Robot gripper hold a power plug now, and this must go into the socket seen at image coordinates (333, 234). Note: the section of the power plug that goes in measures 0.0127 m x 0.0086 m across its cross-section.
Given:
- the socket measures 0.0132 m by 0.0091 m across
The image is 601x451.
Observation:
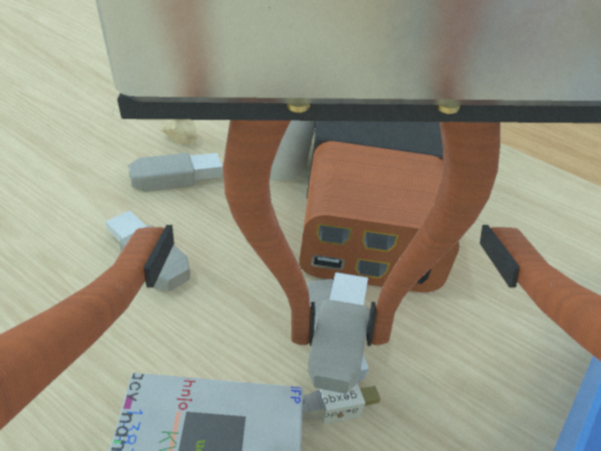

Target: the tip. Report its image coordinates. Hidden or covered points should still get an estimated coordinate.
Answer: (350, 282)

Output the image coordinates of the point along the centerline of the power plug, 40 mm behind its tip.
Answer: (334, 365)

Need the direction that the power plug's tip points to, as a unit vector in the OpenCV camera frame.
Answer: [0.21, -0.64, 0.74]

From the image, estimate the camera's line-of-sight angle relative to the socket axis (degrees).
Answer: 42.2 deg

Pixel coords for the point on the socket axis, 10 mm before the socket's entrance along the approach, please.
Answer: (332, 250)

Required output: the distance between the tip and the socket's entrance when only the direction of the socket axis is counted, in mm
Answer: 26.7 mm

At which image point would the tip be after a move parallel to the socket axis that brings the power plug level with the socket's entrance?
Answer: (352, 237)

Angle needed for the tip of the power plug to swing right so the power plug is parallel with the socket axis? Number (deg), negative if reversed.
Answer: -6.5

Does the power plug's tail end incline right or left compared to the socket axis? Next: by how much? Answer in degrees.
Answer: left, 6.5 deg

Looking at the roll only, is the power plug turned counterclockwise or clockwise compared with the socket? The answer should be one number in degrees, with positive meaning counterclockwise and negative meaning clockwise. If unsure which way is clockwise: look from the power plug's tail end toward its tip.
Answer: 5.2

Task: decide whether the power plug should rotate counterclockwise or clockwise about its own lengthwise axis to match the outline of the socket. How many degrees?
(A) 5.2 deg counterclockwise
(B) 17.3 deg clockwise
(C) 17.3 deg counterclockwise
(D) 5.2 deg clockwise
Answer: D

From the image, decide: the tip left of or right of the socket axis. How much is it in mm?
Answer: right, 8.2 mm

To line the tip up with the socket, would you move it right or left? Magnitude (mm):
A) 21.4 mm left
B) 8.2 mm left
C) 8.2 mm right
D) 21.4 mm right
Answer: B
